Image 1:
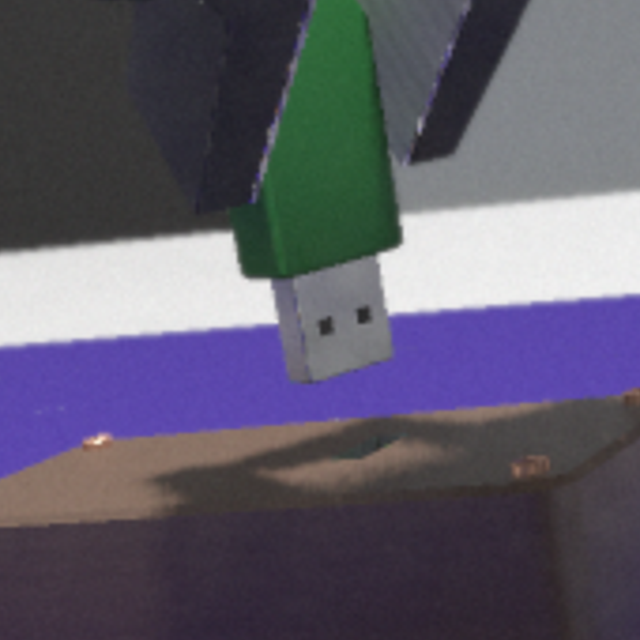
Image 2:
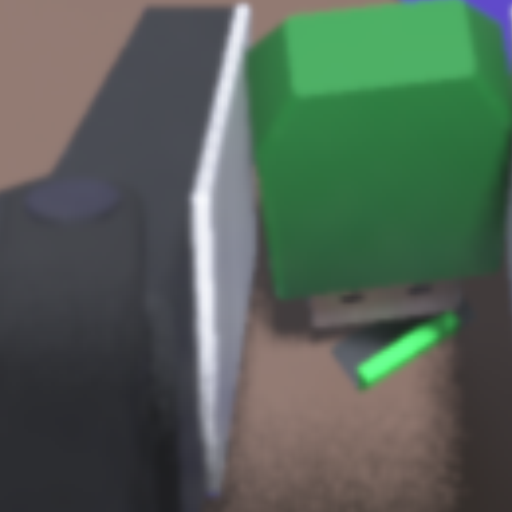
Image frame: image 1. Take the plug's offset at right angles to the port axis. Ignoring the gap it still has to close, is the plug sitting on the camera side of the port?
Yes
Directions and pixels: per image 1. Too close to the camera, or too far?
Too close.
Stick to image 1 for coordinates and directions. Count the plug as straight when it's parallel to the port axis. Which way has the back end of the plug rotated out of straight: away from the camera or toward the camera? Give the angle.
Toward the camera, 3°
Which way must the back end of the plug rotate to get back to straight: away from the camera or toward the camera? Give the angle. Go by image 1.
Away from the camera, 3°
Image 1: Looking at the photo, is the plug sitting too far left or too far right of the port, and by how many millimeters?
Too far left, 1.6 mm
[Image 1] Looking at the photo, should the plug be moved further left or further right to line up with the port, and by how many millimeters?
Further right, 1.6 mm
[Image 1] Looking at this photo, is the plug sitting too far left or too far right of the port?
It's sitting too far left.
